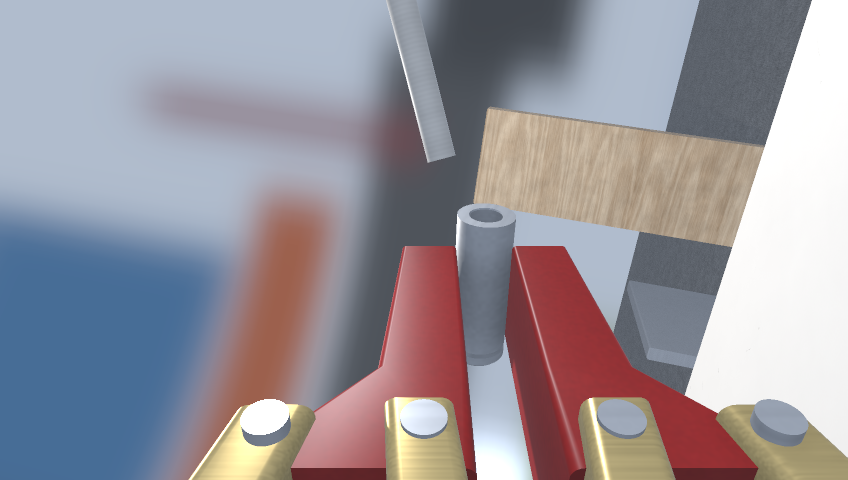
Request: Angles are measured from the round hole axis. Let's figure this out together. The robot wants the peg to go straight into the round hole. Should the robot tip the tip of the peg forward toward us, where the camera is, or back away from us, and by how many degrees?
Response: Back away from us, 18 degrees.
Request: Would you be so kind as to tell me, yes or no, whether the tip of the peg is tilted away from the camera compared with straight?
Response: No
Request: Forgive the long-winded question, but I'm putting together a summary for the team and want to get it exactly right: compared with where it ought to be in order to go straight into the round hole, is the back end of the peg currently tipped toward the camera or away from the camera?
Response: Away
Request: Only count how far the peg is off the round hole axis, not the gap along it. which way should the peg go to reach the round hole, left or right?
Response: right
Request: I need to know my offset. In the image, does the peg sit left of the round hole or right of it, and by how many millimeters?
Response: Left of it, 7.3 mm
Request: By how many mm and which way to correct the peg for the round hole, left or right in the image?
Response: 7.3 mm right
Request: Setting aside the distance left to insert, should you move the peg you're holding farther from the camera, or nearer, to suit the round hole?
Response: Nearer
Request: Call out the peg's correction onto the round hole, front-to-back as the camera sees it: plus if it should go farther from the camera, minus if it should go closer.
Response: -2.0 mm
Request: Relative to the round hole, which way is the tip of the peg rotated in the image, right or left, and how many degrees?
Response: Right, 17 degrees
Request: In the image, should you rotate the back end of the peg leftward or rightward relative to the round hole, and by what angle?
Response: Rightward, 17°
